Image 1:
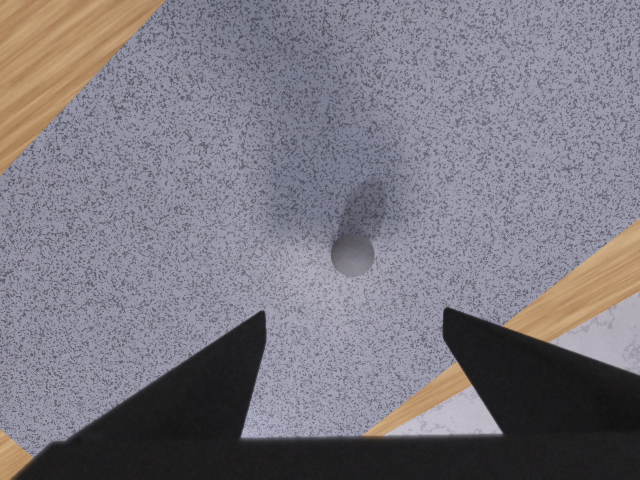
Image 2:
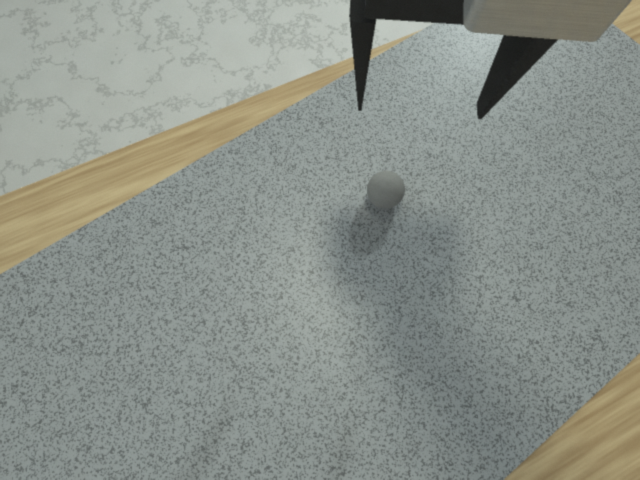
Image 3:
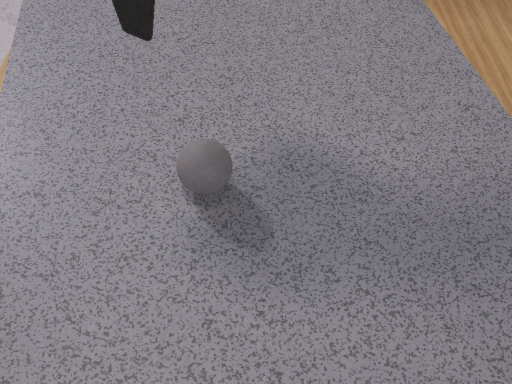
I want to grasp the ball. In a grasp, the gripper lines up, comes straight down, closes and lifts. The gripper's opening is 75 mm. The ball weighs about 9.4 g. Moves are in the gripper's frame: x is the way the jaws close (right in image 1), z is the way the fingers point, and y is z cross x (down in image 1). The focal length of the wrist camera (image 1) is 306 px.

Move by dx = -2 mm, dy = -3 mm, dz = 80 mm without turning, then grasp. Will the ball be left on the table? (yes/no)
yes
